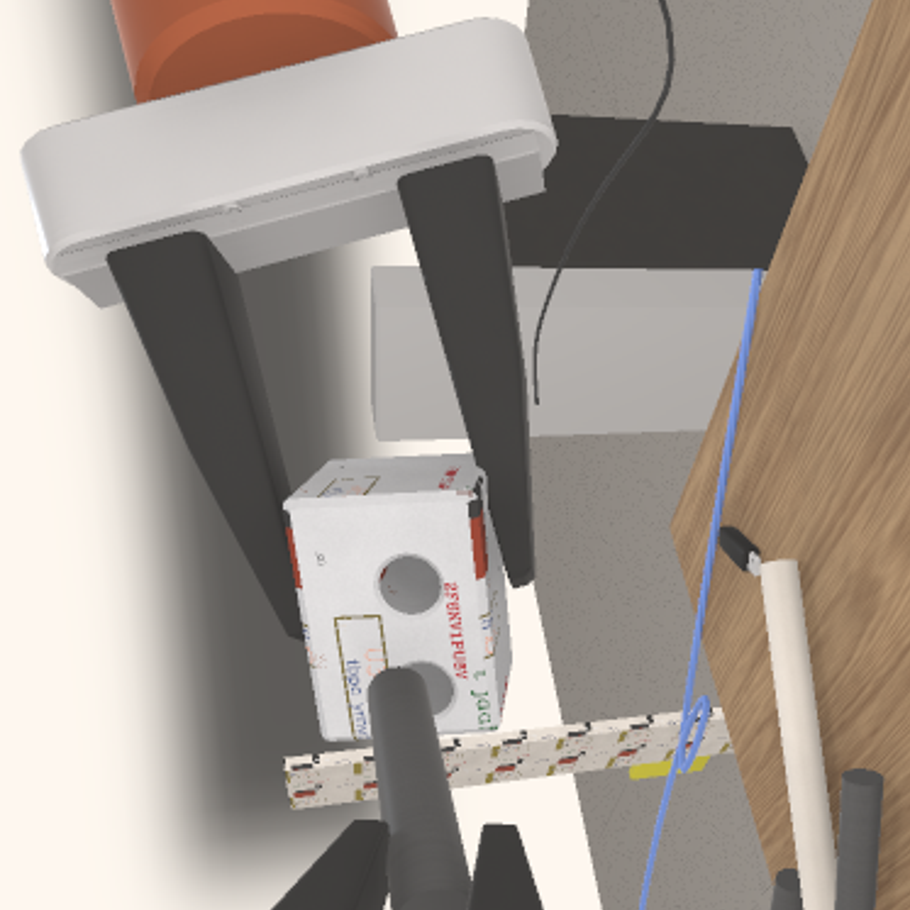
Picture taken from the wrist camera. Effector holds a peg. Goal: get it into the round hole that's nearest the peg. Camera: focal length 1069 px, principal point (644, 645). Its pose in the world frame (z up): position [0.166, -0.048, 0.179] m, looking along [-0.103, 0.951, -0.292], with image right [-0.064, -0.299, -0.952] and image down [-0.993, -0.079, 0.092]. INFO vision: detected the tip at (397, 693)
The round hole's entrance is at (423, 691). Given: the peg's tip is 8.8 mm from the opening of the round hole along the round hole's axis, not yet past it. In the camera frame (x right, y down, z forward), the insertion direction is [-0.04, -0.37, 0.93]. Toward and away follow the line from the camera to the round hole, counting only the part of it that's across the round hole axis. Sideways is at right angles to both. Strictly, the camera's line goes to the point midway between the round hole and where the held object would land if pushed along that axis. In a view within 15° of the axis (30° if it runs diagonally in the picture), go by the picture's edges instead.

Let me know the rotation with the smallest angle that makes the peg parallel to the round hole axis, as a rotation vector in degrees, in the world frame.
[-13, 4, 2]

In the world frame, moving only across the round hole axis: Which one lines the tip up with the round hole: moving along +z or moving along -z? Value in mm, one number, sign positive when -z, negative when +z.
4

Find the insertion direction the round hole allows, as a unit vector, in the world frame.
[0.27, 0.92, -0.26]

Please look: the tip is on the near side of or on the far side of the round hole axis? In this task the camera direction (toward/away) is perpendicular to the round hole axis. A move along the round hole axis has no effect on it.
near side

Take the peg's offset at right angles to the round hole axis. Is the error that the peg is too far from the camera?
No

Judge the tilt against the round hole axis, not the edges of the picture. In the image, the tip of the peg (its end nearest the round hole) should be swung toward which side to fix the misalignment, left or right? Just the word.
right
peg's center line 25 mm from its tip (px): (406, 743)
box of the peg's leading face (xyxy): [367, 666, 427, 719]
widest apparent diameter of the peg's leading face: 61 px
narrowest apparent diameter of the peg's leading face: 53 px
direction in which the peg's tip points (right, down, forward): [-0.28, -0.39, 0.88]
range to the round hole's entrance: 26.8 cm
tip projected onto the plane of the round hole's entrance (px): (403, 678)
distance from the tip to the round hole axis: 6 mm
